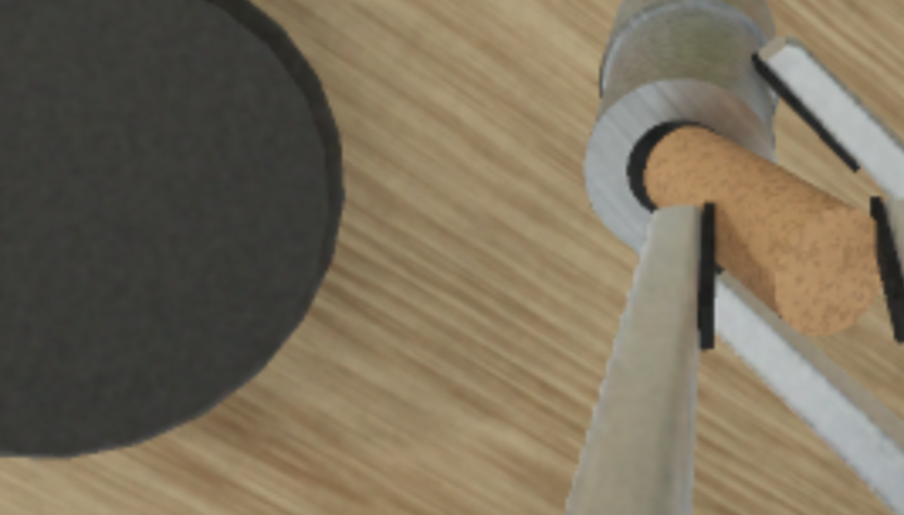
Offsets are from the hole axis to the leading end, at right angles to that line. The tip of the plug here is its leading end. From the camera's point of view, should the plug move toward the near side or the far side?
Toward the far side.

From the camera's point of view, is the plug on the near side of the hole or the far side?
The near side.

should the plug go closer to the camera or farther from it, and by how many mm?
farther from the camera, 1.4 mm

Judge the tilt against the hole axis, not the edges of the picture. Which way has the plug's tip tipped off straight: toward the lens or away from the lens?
Away from the lens, by 4°.

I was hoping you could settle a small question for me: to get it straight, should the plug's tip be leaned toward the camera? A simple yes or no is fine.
Yes

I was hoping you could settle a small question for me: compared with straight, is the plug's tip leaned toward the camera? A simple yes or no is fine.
No

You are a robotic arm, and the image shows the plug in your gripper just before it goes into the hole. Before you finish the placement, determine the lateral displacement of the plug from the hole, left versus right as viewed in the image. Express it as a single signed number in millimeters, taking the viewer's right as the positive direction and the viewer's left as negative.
+0.6 mm

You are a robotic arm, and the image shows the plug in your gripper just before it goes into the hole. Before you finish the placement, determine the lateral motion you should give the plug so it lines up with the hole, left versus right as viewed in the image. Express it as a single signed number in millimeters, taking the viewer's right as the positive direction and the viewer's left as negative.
-0.6 mm

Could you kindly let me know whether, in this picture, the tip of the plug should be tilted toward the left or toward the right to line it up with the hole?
The tip should be tilted toward the right.

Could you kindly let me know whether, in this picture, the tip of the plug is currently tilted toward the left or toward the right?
The tip is tilted toward the left.

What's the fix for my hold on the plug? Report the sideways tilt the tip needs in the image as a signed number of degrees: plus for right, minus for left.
28°
